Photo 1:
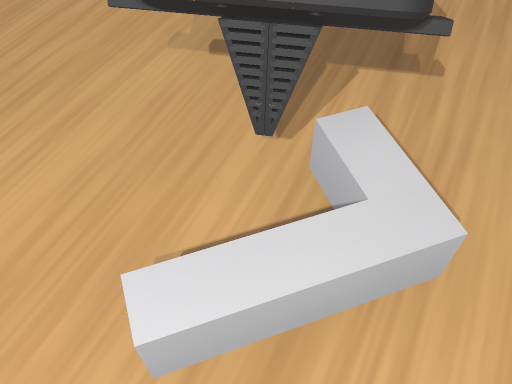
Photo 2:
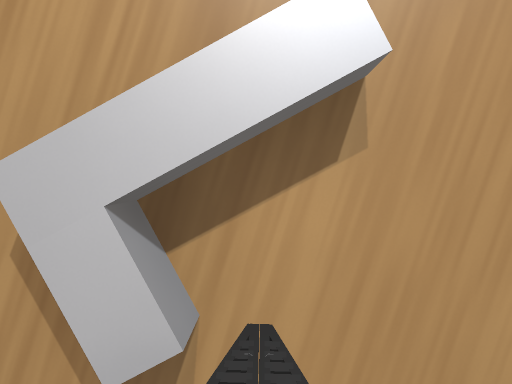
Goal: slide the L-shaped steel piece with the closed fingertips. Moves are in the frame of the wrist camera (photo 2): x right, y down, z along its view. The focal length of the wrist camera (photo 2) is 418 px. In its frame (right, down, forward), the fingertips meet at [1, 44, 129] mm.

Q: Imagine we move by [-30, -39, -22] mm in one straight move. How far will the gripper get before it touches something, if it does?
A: All the way
